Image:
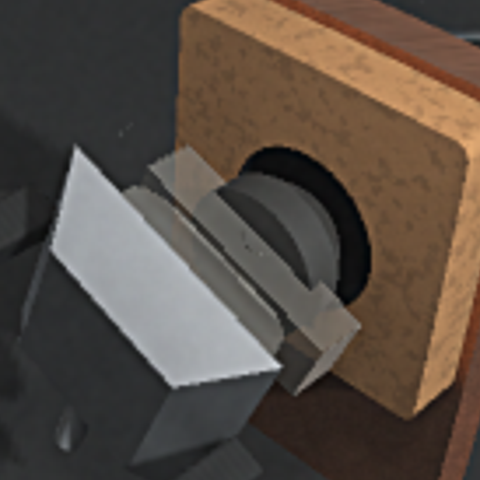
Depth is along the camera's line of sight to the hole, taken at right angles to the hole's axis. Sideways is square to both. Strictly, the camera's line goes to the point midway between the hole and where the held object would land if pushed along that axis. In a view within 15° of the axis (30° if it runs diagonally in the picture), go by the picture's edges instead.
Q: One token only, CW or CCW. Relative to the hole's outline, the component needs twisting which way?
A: CCW

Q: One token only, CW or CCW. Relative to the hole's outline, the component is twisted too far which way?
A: CW
